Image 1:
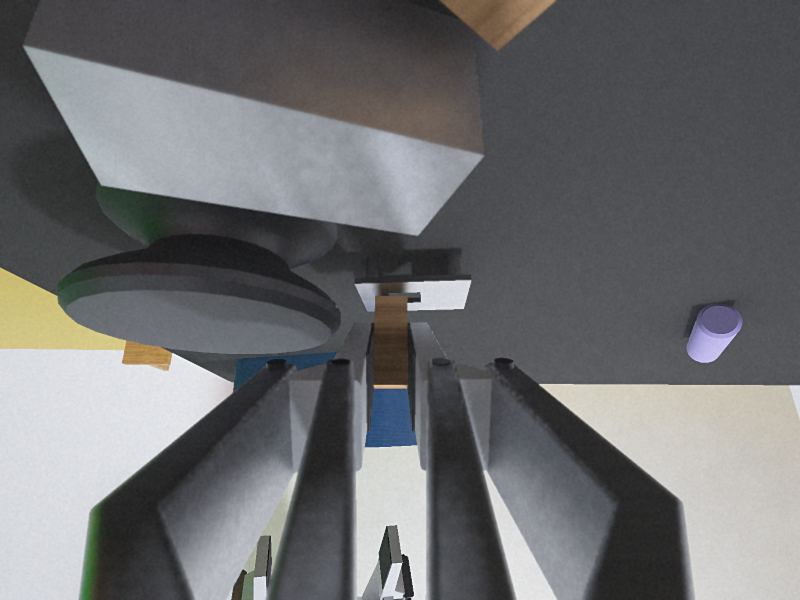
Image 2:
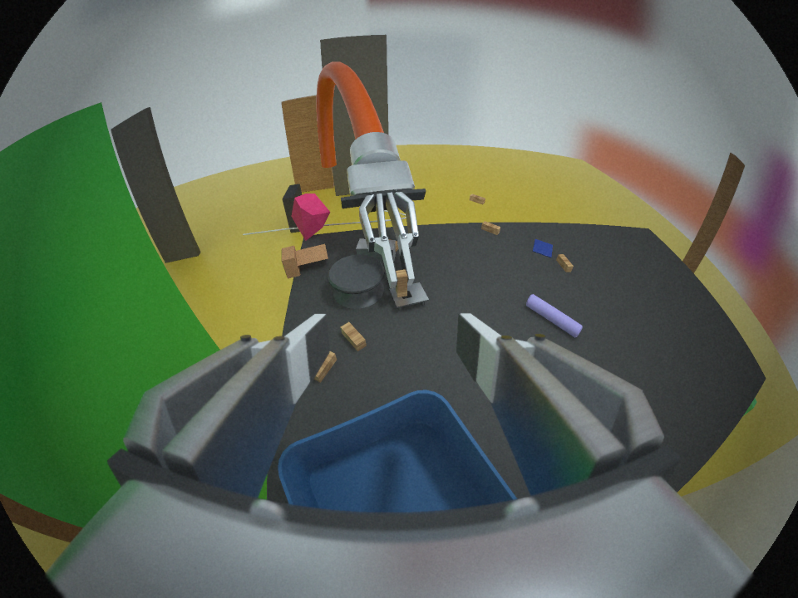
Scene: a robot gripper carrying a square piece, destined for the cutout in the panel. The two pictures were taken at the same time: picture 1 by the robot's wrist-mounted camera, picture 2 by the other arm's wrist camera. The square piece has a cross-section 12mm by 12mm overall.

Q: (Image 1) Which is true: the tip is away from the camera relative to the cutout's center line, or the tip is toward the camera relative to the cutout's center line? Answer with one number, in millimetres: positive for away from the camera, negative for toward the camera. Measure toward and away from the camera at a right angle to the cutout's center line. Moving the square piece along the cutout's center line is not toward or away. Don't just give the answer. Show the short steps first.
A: Image 1: tip at x=391, y=300, cutout at x=405, y=297
Image 2: tip at x=401, y=293, cutout at x=406, y=294
Let g be the gap along the axis, d the offset away from image 1's camera, and s the offset to the right in image 1
s ≈ -5.4 mm
In image 1 it looks 1.0 mm out along the axis: 0.94 g + 0.33 d + 0.01 s = 1.0
In image 2 it looks 2.0 mm out along the axis: 0.72 g - 0.67 d + 0.18 s = 2.0
Solving: g = 1.9 mm, d = -2.3 mm
Answer: -2.3
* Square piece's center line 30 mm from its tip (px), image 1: x=390, y=379
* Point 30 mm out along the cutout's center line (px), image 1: x=406, y=375
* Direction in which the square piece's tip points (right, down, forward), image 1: [0.00, -0.95, 0.30]
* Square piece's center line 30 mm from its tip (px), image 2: x=401, y=275
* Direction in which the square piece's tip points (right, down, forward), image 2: [0.01, 0.69, 0.73]
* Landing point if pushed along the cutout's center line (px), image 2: x=401, y=294
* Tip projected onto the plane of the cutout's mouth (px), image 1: x=391, y=296
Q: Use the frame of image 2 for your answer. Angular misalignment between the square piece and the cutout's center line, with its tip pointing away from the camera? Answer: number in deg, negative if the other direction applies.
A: 1
